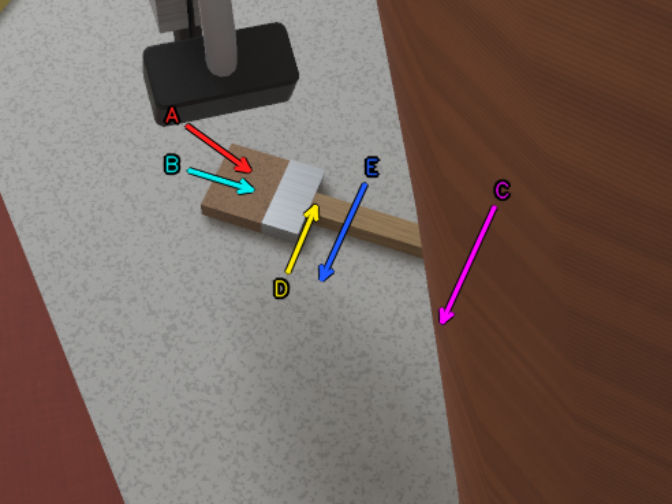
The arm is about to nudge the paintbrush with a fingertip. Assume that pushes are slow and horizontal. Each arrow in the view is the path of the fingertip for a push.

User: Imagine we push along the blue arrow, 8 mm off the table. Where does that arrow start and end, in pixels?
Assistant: From [364, 184] to [322, 278]

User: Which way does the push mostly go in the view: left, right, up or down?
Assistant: down

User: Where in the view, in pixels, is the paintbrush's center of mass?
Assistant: [314, 208]

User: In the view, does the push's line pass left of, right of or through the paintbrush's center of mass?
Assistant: Right of it

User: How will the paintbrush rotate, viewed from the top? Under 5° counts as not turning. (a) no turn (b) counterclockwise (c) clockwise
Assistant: c
